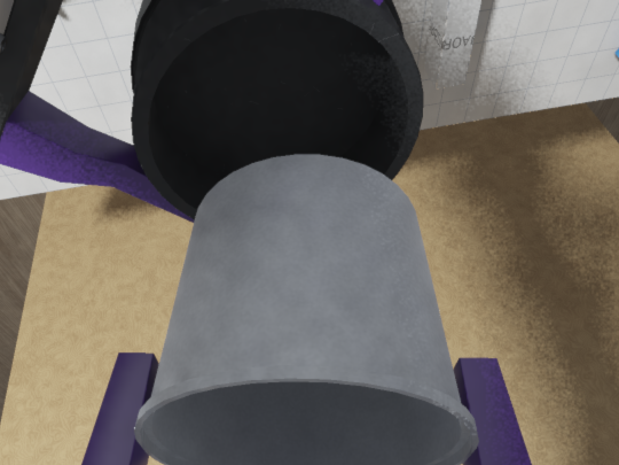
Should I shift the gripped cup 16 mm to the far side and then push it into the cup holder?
No. That move goes the wrong way. Swing the gripped cup's rear end 9° right, pivoting on its leading end. Move the gripped cup 16 mm to the near side. Then push it straight in.
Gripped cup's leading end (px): (304, 241)
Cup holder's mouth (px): (280, 140)
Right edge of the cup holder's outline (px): (407, 114)
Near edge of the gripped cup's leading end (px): (289, 155)
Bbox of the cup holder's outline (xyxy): [148, 9, 407, 228]
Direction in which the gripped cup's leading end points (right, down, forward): [0.04, -0.80, 0.60]
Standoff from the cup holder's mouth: 20 mm
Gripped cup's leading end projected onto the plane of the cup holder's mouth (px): (294, 186)
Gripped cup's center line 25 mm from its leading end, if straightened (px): (321, 328)
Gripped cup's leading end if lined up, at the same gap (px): (290, 197)
